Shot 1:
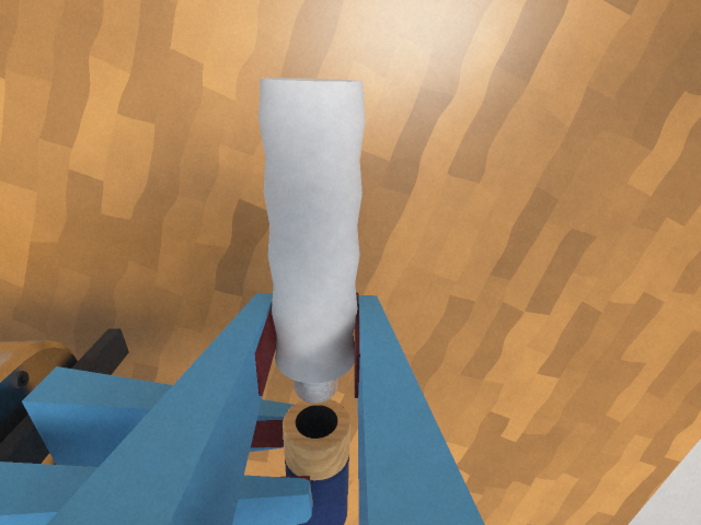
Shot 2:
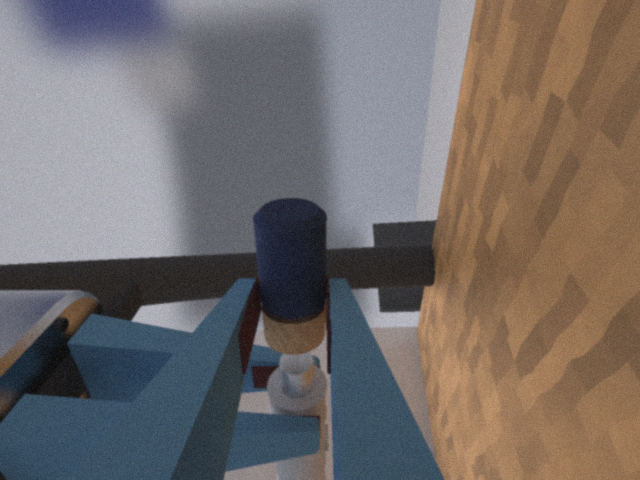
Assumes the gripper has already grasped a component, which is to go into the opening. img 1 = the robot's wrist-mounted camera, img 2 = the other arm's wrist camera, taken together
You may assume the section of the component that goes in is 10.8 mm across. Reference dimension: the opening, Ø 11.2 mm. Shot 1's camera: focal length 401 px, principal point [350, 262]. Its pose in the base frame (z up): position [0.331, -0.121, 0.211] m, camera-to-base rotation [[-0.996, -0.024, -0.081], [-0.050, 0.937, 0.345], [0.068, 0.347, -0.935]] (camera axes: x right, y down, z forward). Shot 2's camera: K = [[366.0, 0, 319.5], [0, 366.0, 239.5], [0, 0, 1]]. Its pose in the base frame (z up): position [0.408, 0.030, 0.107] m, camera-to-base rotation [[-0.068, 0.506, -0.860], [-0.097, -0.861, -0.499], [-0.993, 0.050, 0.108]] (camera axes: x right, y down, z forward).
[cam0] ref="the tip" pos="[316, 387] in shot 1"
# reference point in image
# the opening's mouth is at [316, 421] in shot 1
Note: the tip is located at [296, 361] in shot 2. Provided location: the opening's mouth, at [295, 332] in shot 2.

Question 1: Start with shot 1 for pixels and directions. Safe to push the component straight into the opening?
Yes. It's lined up and straight, so push it straight in.
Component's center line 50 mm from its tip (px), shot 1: [313, 192]
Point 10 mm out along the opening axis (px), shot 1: [316, 392]
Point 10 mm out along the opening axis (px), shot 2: [296, 357]
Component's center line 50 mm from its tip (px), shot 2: [300, 457]
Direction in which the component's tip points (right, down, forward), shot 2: [0.00, -0.88, -0.48]
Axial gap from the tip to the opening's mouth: 11 mm
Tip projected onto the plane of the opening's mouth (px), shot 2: [295, 332]
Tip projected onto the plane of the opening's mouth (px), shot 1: [316, 421]
